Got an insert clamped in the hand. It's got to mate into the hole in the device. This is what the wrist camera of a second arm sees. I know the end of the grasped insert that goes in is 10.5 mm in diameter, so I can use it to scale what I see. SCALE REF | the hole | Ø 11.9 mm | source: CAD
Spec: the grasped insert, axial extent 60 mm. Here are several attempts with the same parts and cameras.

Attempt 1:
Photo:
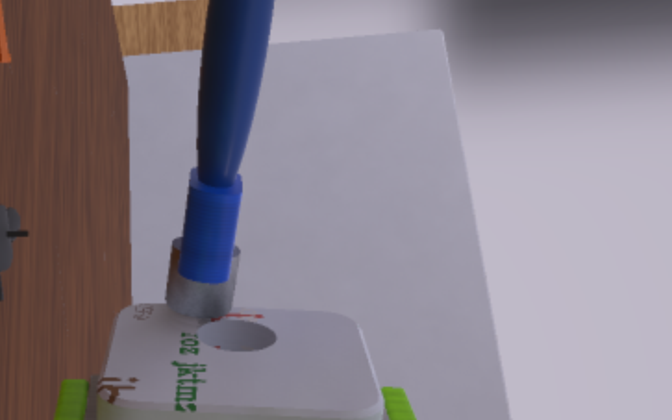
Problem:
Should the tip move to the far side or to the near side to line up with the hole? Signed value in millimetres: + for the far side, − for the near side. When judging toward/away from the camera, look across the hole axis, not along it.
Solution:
-8

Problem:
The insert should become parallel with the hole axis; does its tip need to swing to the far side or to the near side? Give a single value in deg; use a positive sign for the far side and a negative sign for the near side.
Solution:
1
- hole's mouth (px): (236, 335)
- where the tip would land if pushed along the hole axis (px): (197, 312)

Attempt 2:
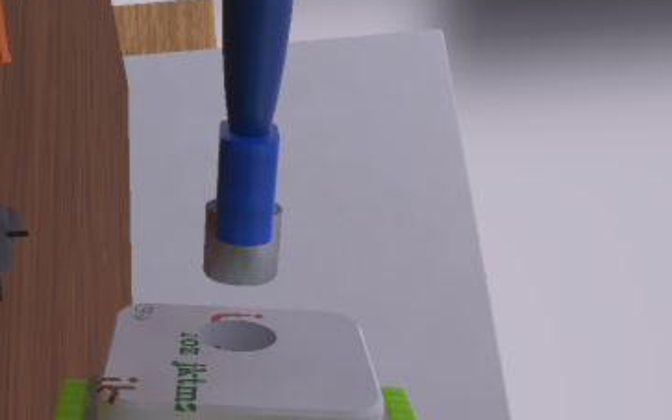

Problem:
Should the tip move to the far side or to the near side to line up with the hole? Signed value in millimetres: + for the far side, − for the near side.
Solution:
3

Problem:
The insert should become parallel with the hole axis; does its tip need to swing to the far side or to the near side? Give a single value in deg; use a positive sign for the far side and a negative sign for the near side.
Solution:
0
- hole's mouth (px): (236, 335)
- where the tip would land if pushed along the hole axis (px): (235, 342)

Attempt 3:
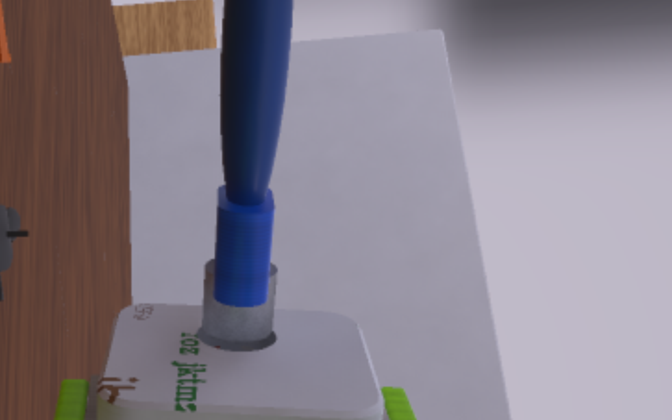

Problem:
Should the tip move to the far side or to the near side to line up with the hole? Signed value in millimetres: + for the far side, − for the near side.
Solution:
0

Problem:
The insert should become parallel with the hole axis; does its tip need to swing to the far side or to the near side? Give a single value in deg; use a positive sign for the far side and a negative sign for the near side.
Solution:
0
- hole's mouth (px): (236, 335)
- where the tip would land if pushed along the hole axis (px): (236, 335)

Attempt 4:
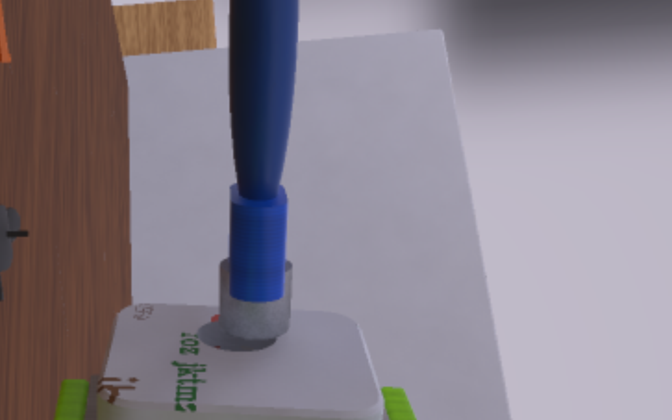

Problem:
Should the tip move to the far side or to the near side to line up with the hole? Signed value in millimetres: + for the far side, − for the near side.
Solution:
0

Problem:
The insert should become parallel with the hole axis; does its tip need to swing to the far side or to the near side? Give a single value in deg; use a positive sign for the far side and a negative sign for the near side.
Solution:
2
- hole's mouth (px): (236, 335)
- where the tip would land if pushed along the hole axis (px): (253, 337)

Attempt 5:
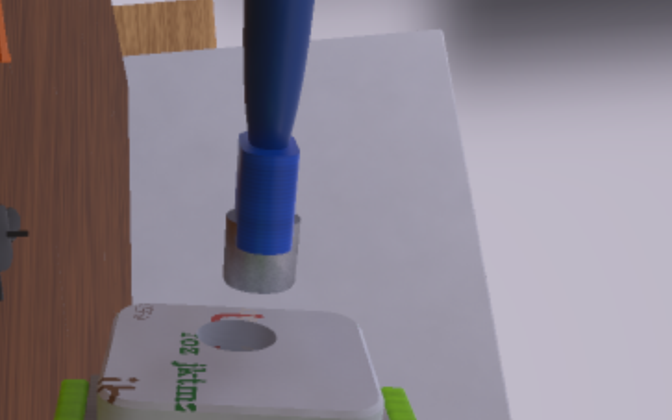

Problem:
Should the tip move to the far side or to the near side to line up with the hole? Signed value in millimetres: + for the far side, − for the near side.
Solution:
0

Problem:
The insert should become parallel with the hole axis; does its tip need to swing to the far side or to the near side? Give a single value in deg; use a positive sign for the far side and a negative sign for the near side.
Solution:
0
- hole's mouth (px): (236, 335)
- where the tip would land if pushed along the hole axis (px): (254, 335)

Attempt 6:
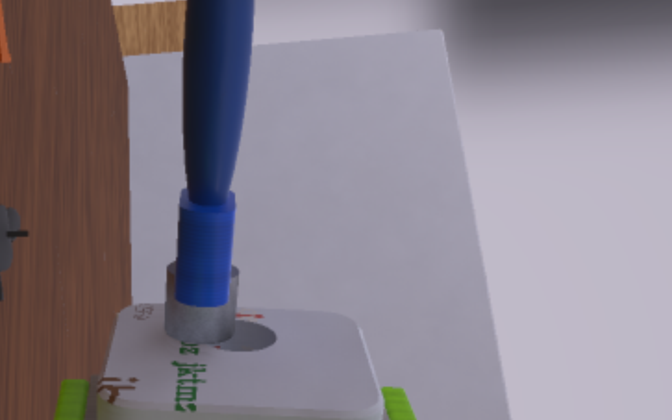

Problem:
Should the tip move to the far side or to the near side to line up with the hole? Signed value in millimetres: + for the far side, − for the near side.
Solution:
0

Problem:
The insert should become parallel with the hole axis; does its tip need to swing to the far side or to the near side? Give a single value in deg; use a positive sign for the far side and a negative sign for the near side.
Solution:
2
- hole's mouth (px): (236, 335)
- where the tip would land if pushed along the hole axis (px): (199, 333)
